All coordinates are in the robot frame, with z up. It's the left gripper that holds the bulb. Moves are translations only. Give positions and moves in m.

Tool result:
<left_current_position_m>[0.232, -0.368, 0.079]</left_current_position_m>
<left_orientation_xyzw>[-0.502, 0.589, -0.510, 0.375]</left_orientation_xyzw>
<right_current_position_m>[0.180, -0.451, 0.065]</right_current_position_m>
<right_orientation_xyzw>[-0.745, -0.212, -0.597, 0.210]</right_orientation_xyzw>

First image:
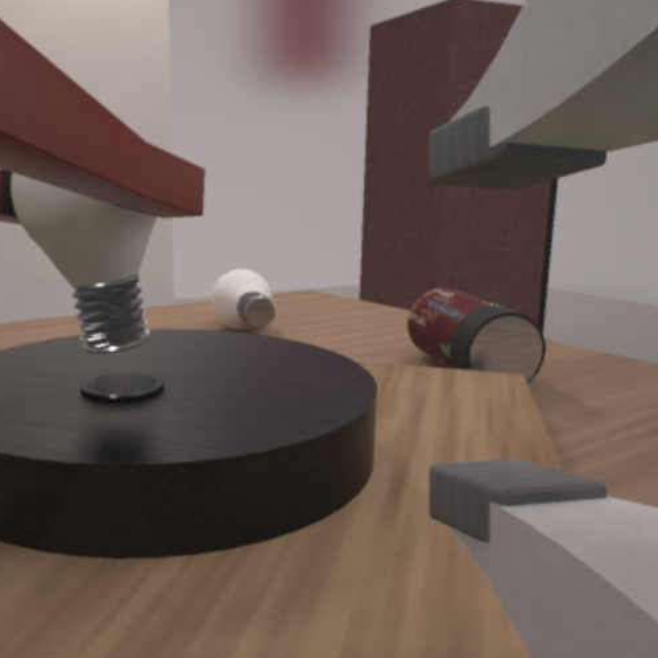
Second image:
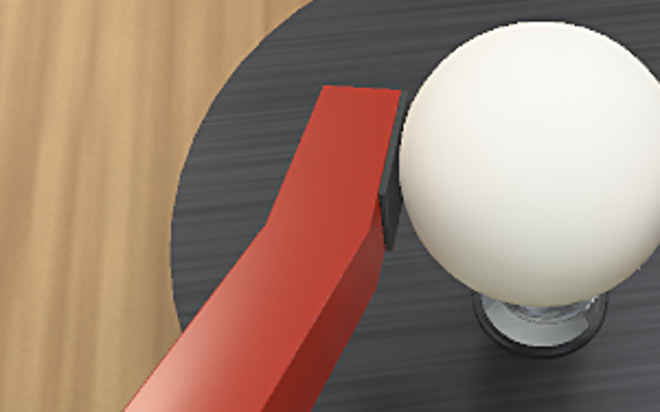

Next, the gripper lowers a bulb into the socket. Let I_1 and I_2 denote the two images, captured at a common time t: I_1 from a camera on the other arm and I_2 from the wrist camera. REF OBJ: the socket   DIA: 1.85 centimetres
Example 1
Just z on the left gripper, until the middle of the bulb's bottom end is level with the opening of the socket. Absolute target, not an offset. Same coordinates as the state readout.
[0.232, -0.368, 0.068]
